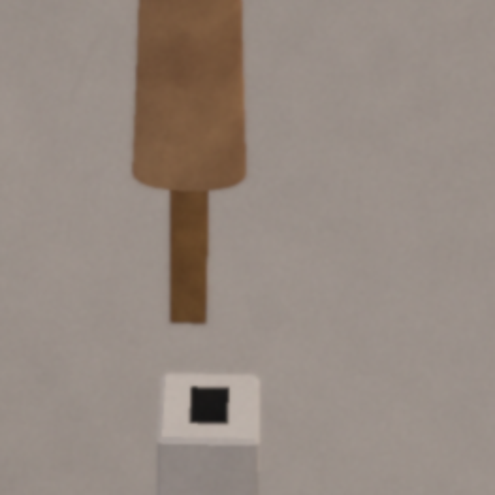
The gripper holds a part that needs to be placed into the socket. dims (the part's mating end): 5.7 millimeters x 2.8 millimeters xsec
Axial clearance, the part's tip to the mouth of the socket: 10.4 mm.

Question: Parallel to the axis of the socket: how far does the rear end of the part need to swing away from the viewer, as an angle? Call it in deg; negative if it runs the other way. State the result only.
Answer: 0

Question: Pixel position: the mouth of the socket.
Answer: [209, 405]

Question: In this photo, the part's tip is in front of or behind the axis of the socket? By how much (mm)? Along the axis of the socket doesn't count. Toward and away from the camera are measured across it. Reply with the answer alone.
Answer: 3.3 mm in front

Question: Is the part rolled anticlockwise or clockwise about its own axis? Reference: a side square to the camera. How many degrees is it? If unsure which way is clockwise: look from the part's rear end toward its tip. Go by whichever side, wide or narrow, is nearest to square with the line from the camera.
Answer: 1° clockwise

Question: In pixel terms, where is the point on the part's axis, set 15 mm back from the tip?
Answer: [189, 119]

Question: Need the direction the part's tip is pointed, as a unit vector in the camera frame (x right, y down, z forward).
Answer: [-0.02, 0.84, 0.54]

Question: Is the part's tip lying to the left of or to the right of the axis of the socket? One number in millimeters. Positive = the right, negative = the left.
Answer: -1.6

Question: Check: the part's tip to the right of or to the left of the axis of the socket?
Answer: Left

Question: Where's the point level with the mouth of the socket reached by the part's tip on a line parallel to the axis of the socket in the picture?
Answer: [188, 425]

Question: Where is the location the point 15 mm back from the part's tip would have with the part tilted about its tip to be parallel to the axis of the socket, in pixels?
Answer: [189, 119]

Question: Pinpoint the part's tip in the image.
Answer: [188, 307]

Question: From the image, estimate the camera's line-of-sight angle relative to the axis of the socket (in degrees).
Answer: 60
